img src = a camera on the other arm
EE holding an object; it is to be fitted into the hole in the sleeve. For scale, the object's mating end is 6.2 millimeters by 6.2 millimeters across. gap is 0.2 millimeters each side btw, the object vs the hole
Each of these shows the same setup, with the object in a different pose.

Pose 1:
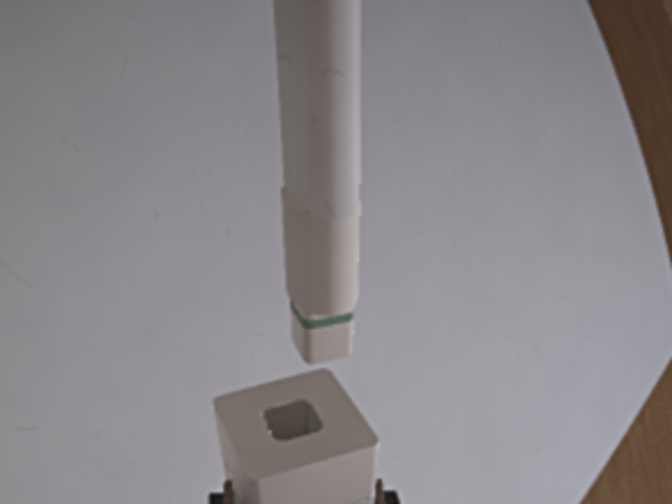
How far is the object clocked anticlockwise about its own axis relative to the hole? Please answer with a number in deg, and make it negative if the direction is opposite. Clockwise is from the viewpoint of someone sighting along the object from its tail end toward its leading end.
-3
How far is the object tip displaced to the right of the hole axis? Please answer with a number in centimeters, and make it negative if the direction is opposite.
0.4
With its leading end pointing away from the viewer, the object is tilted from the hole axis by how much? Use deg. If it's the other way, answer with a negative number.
2

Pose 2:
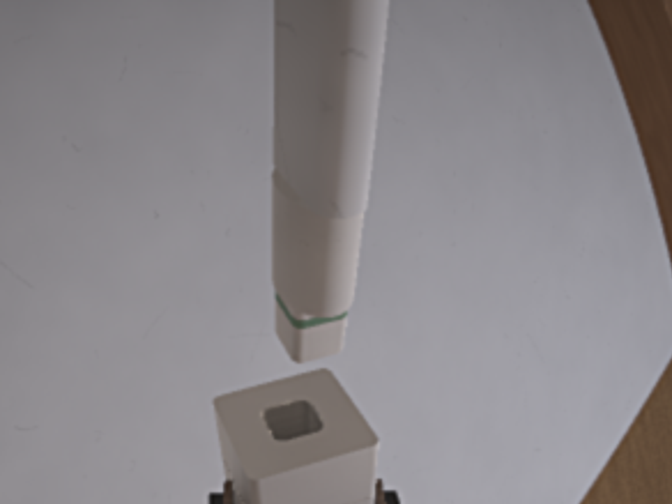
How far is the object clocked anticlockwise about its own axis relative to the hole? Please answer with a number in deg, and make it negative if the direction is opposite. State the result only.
2
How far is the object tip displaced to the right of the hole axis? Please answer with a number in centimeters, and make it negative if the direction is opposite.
0.2
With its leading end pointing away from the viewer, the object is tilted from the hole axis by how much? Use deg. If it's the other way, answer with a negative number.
10

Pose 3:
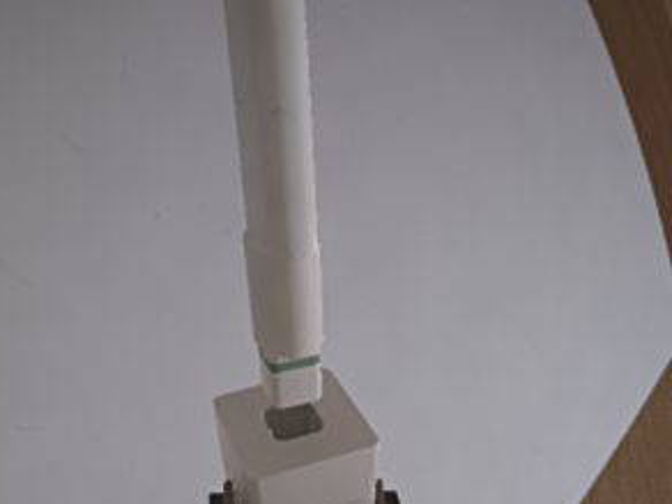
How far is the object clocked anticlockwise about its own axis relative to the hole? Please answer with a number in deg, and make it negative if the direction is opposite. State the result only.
-3
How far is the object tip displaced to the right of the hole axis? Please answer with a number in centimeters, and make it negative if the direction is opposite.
0.0
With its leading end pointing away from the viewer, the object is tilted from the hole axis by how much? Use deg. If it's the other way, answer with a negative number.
-3

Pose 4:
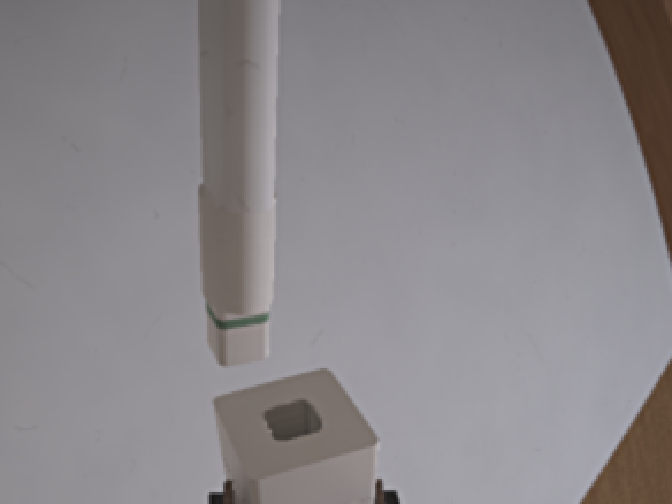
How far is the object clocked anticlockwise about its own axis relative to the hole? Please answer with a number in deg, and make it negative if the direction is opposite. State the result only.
0
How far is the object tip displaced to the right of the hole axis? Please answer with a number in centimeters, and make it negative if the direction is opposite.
-0.6
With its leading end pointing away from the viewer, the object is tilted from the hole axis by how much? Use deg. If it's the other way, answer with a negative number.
0

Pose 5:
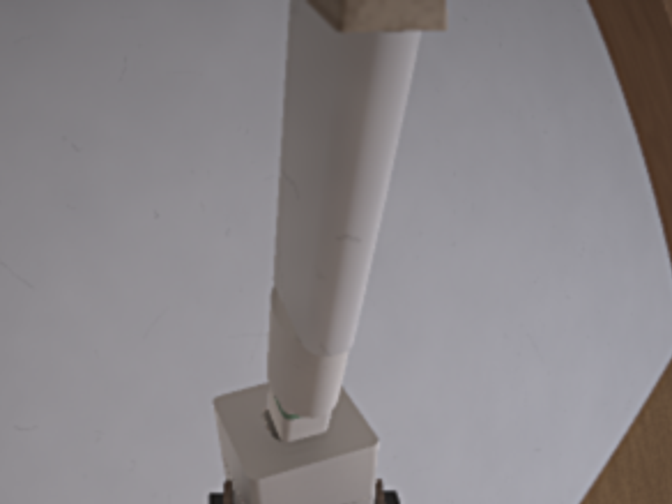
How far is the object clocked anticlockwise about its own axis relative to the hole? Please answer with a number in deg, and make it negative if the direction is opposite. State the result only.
-1
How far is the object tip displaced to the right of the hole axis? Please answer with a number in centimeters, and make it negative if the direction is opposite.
0.1
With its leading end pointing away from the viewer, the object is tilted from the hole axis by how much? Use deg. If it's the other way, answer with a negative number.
18

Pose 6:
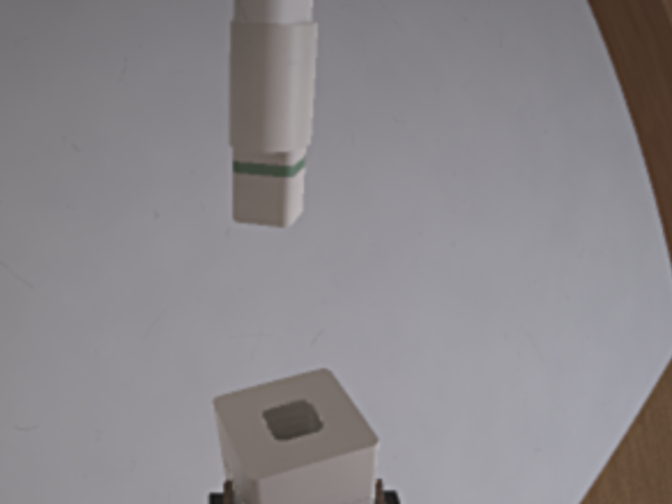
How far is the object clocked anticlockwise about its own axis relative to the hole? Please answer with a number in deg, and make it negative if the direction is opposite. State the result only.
-35
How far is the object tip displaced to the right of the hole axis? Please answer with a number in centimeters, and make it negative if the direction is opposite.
-0.1
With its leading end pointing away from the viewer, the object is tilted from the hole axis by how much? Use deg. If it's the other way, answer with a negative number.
-5

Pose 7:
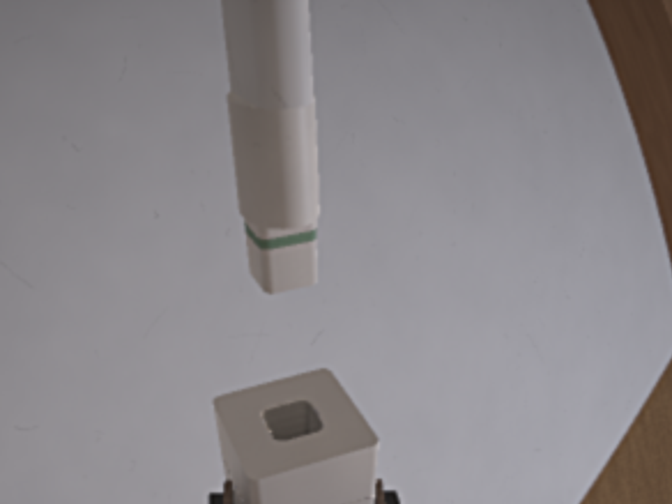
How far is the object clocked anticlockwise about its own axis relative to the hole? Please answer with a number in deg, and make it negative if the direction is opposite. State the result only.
0
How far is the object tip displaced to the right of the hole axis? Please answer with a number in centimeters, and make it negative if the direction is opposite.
0.0
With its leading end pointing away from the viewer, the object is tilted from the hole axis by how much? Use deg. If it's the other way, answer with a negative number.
0

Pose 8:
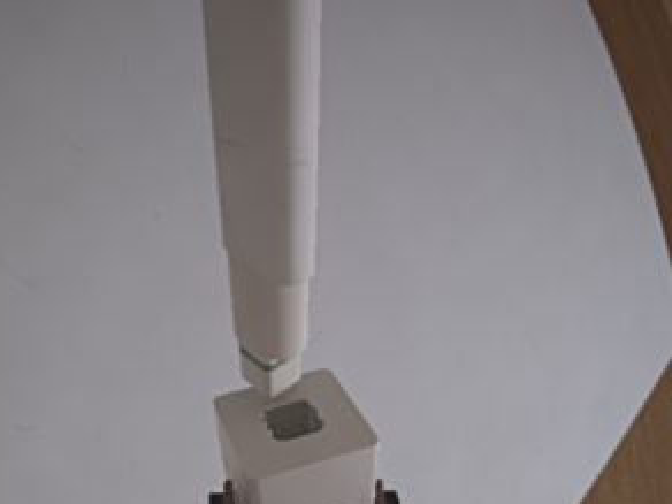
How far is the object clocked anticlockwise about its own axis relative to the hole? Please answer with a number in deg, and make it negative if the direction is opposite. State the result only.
22
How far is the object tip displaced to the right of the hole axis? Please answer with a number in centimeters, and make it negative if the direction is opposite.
-0.2
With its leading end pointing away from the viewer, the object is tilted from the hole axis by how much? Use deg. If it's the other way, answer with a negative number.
11
